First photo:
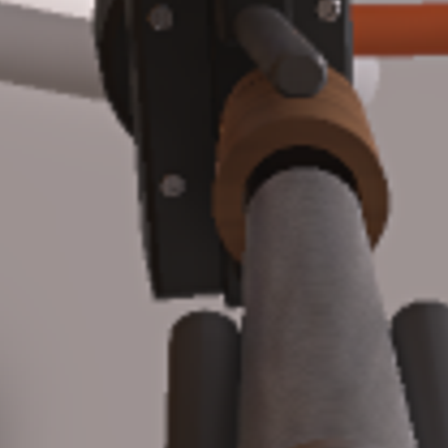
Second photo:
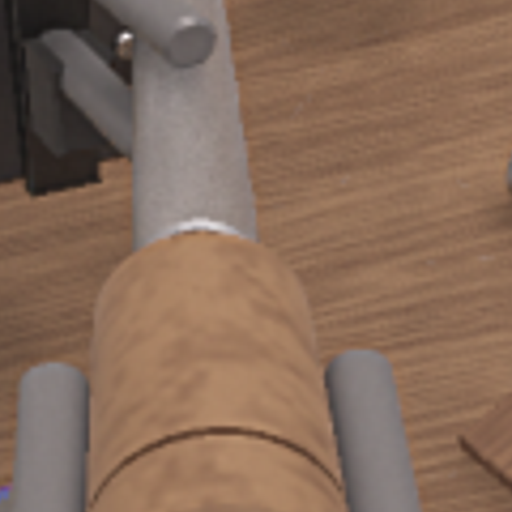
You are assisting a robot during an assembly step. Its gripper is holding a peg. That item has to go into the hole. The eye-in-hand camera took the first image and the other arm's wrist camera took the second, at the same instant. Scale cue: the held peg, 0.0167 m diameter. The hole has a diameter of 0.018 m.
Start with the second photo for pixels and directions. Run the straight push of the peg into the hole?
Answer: Yes. It's lined up and straight, so guide it straight in.
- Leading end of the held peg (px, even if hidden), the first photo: (303, 222)
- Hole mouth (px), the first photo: (301, 203)
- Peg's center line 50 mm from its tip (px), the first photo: (315, 345)
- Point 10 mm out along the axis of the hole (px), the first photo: (303, 221)
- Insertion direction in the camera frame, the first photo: [-0.07, -0.30, 0.95]
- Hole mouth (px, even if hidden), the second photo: (202, 326)
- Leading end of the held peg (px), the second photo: (199, 280)
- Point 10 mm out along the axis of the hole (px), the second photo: (199, 284)
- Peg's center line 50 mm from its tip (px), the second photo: (186, 114)
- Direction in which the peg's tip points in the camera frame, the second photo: [0.08, 0.55, -0.83]
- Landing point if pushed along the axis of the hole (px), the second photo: (202, 326)
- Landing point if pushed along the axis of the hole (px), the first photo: (301, 203)
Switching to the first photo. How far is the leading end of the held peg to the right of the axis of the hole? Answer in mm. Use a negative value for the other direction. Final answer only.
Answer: 0
